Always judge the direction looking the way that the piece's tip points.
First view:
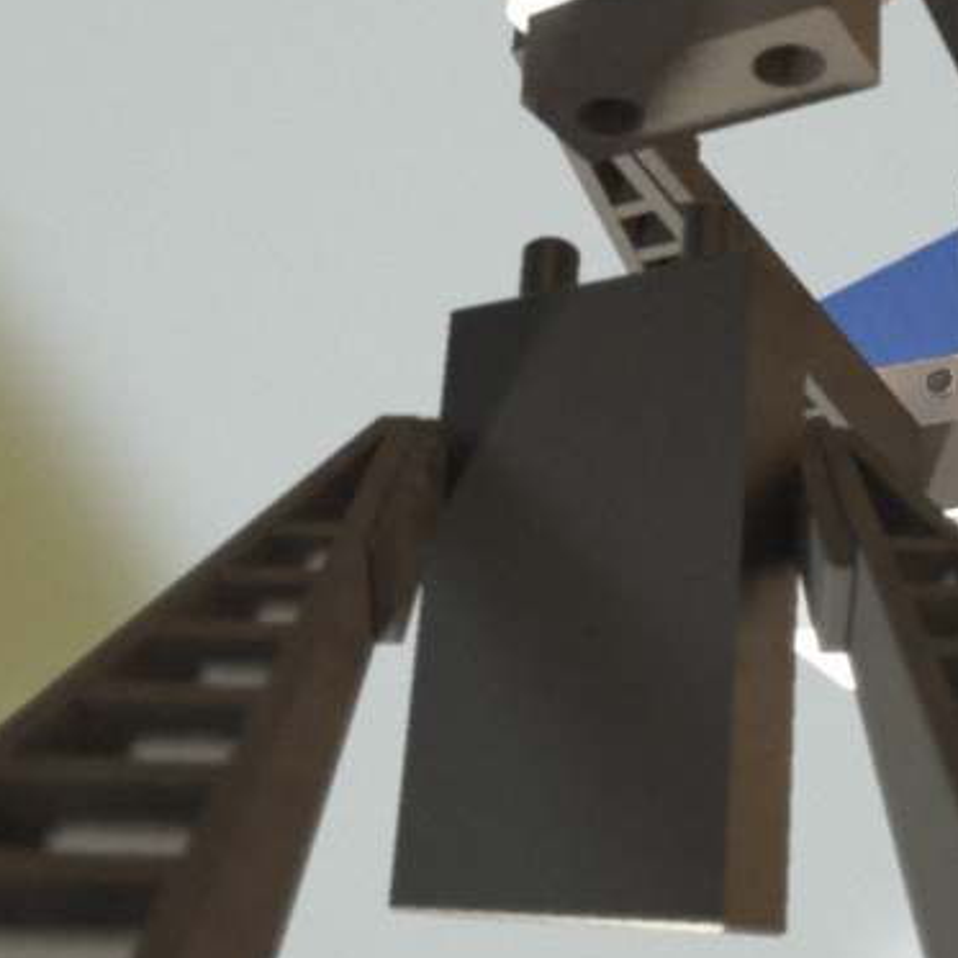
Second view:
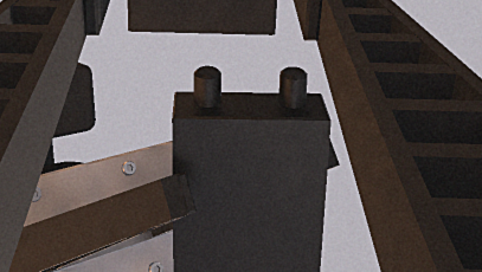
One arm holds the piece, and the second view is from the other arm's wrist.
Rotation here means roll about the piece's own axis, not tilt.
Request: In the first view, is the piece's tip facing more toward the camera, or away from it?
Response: Away
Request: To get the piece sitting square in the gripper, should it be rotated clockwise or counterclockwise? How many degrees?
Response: 31.2° clockwise
